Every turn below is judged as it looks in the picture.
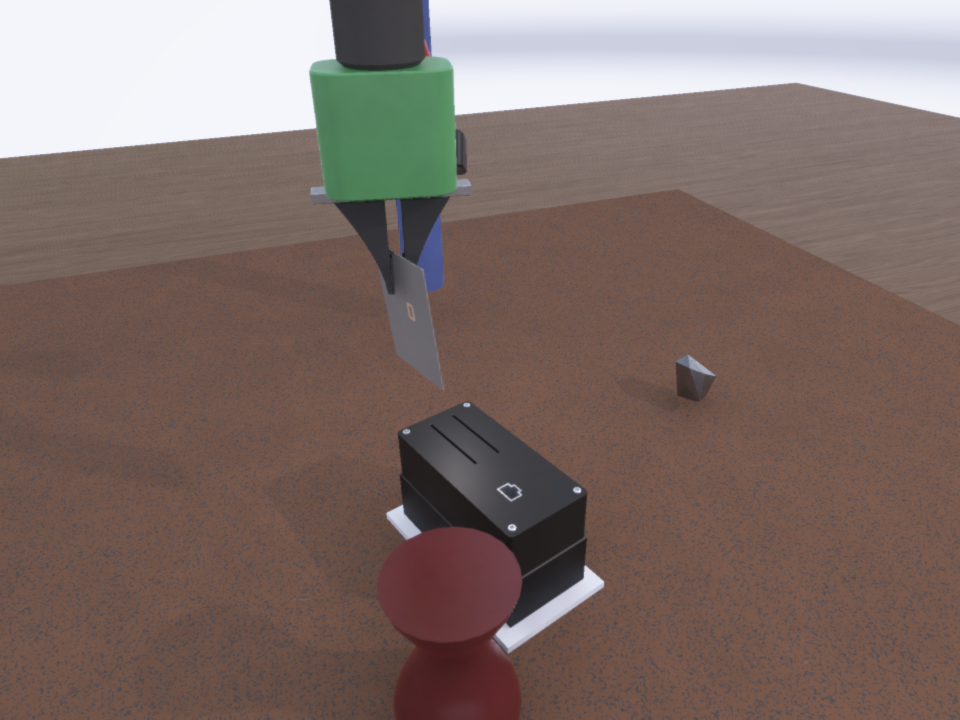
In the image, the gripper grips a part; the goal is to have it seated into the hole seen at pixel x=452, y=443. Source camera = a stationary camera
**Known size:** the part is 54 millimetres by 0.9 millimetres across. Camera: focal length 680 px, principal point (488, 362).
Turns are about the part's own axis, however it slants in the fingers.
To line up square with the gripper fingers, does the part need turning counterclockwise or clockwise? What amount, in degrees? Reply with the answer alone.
Clockwise, 29°

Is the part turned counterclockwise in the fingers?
Yes
